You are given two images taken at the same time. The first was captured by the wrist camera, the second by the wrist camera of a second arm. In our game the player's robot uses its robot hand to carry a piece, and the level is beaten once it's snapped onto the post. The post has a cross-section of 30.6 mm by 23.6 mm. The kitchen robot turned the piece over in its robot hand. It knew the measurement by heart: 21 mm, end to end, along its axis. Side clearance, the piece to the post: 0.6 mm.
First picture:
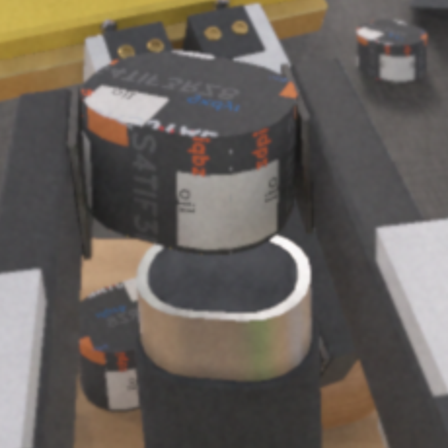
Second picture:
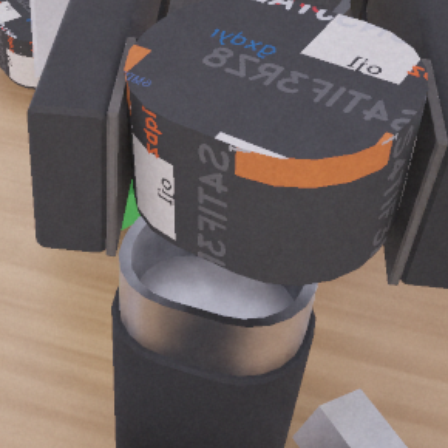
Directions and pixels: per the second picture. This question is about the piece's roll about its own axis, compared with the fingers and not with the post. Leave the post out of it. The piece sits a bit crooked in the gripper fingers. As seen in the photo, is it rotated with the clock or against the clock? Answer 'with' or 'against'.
with
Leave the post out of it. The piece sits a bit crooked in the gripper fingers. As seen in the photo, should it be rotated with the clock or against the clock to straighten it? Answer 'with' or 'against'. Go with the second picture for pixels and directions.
against
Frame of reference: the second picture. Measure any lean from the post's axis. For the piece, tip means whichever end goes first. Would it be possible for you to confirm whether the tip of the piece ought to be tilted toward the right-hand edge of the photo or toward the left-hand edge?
It ought to be tilted toward the left-hand edge.
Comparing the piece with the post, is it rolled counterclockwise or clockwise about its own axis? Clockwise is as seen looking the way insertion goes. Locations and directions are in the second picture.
Clockwise
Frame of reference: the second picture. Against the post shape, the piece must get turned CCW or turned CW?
CCW
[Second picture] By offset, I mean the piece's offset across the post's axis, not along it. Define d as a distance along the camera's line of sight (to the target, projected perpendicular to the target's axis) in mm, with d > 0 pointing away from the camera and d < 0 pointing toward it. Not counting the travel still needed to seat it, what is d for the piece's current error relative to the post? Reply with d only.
-1.0
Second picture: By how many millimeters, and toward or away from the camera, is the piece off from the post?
1.0 mm toward the camera.
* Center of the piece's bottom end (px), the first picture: [189, 198]
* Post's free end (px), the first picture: [222, 271]
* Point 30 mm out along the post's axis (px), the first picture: [213, 118]
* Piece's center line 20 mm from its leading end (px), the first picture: [188, 93]
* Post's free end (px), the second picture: [218, 259]
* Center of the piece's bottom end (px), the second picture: [261, 196]
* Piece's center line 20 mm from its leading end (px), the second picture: [271, 73]
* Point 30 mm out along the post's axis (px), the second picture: [236, 96]
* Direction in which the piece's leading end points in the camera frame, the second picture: [0.09, 0.63, 0.77]
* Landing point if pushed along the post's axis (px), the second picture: [250, 268]
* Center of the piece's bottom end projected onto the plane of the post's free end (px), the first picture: [194, 270]
